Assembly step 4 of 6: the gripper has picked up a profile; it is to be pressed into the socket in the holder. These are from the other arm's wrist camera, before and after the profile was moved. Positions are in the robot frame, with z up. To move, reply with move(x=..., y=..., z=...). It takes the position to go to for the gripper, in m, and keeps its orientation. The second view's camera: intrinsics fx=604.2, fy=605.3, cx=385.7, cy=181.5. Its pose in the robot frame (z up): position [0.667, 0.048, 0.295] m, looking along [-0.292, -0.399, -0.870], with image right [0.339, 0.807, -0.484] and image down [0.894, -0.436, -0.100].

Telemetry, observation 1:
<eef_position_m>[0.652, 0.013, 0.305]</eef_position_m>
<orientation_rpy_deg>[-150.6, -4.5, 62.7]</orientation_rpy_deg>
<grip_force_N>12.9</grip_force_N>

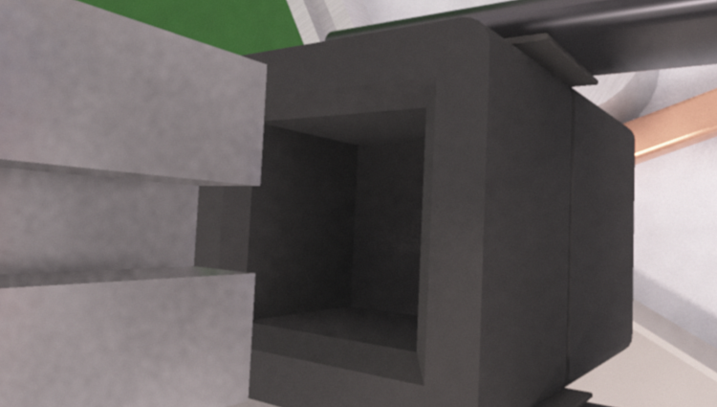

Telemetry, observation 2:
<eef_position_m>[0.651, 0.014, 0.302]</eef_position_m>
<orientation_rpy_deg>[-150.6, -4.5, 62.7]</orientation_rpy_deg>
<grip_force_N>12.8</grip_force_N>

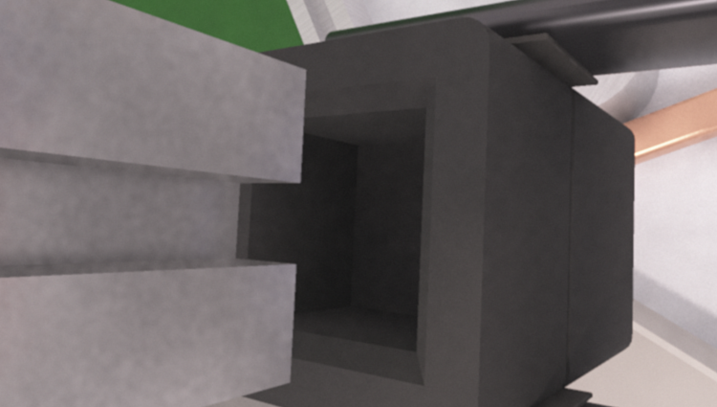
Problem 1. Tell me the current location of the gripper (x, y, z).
[0.651, 0.014, 0.302]
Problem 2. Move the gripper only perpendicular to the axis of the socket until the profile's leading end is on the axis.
move(x=0.651, y=0.014, z=0.302)
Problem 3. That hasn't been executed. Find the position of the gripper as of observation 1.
[0.652, 0.013, 0.305]
